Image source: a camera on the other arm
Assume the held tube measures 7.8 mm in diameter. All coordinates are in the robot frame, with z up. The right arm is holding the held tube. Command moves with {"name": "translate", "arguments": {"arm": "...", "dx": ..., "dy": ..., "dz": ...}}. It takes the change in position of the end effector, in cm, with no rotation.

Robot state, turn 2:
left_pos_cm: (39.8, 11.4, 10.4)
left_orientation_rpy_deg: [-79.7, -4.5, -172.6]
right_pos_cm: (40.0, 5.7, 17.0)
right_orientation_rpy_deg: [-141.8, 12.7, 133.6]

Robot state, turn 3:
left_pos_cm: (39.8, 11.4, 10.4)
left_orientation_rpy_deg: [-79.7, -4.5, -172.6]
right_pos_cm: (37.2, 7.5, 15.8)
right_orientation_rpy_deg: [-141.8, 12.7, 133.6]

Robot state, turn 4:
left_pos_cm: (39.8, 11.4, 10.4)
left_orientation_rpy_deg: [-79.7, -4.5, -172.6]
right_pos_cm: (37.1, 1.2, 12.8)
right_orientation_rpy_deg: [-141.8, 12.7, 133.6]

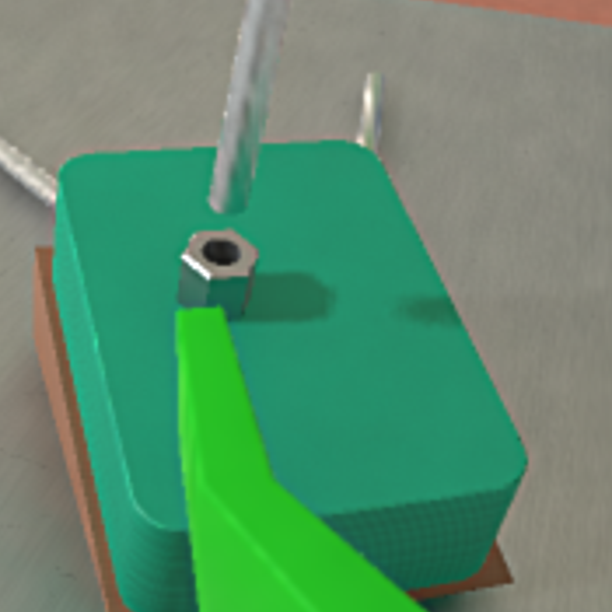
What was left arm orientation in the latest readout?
[-79.7, -4.5, -172.6]
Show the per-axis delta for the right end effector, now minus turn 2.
(-2.9, -4.5, -4.2)
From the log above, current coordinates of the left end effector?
(39.8, 11.4, 10.4)
